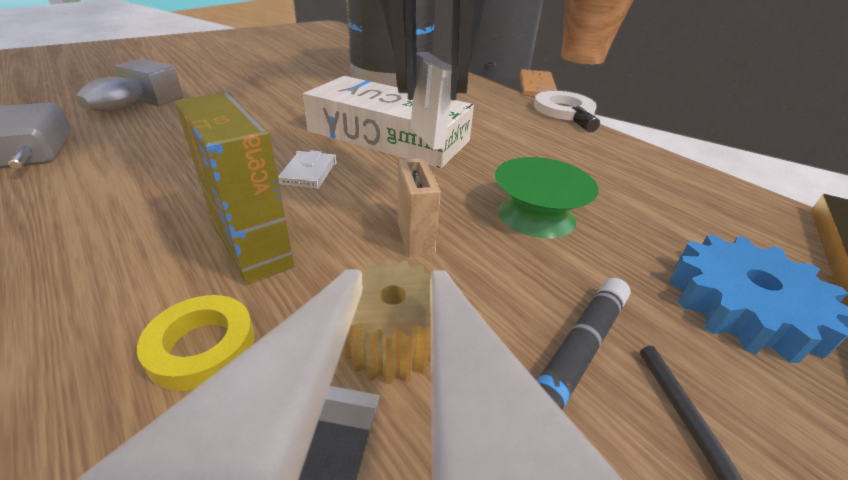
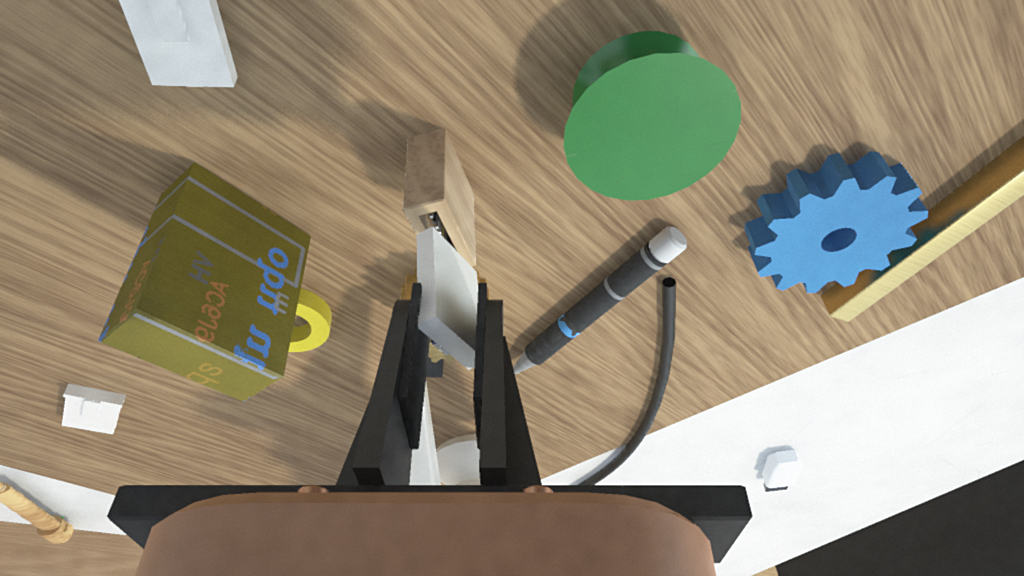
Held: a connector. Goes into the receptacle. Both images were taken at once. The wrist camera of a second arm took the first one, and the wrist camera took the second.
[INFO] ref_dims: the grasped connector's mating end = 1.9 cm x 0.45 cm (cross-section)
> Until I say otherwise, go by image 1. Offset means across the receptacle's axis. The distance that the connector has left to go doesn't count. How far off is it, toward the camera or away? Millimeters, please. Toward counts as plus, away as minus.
-6.7 mm

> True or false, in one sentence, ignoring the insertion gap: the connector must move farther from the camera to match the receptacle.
False, it must not move farther from the camera.

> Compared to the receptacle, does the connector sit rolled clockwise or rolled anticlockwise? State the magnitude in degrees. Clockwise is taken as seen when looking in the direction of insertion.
Anticlockwise, 14 deg

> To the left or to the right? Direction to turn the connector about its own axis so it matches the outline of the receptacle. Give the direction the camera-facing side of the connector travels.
Left

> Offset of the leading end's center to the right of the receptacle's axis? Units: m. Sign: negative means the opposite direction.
+0.0025

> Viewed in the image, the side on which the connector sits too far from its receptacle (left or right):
Right

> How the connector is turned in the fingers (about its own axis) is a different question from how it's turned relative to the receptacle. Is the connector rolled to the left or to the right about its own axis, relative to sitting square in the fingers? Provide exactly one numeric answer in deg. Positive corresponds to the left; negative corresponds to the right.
-29
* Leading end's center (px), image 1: (426, 138)
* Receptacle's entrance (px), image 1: (418, 174)
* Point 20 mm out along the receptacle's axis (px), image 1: (420, 122)
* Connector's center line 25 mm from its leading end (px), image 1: (434, 67)
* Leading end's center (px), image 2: (447, 252)
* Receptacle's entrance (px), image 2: (441, 239)
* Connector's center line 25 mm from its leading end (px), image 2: (452, 336)
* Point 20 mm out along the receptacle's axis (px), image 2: (440, 299)
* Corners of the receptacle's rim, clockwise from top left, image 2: (418, 215), (436, 211), (462, 261), (444, 265)
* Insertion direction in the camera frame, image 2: [-0.06, -0.76, 0.65]
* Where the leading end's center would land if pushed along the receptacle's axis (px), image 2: (447, 220)
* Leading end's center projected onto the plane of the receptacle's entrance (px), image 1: (425, 166)
